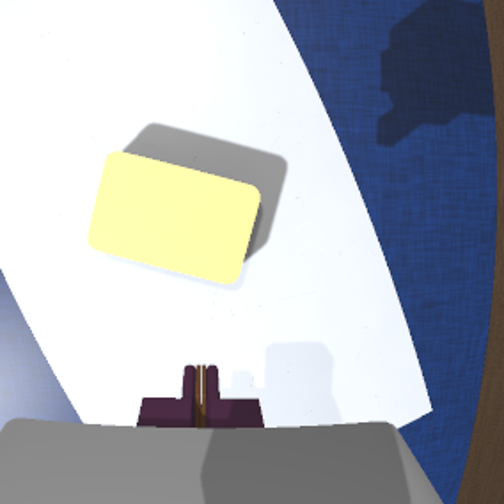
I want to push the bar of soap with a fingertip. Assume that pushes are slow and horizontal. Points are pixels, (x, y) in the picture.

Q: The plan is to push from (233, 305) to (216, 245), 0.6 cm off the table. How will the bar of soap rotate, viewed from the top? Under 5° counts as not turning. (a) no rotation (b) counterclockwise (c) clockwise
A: b
